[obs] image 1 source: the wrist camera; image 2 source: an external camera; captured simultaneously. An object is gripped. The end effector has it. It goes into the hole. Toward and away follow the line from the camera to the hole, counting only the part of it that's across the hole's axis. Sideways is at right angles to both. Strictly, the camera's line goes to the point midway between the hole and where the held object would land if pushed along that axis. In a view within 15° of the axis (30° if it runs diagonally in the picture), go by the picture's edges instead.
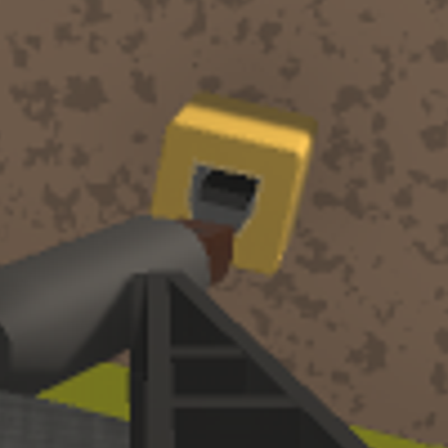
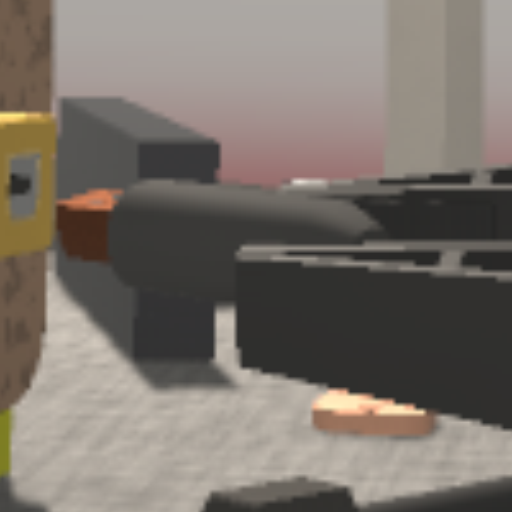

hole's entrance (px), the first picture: (221, 199)
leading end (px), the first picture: (206, 248)
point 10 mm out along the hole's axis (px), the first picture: (208, 220)
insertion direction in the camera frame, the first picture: [0.21, -0.31, 0.93]
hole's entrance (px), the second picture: (23, 186)
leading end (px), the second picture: (78, 224)
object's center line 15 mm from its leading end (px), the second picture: (160, 235)
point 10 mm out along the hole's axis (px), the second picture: (91, 191)
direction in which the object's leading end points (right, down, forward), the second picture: [-0.73, 0.08, 0.68]
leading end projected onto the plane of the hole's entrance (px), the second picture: (23, 220)
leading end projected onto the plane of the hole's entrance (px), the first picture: (217, 230)
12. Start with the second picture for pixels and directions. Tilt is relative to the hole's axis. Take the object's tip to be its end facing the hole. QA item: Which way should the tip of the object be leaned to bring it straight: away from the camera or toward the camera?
The tip should be leaned 19° toward the camera.
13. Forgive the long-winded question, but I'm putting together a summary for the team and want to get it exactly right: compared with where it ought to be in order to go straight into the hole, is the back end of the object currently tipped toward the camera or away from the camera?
Toward
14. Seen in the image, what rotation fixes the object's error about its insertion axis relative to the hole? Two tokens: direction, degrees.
clockwise 11
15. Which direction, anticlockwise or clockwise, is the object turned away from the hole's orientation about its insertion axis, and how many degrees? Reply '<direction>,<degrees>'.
anticlockwise,11
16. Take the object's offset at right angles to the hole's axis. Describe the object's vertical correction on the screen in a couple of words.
Move it up
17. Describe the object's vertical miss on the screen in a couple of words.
Too far down
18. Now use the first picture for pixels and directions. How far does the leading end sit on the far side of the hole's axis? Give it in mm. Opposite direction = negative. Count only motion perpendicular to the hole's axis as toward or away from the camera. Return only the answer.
4
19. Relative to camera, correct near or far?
Near
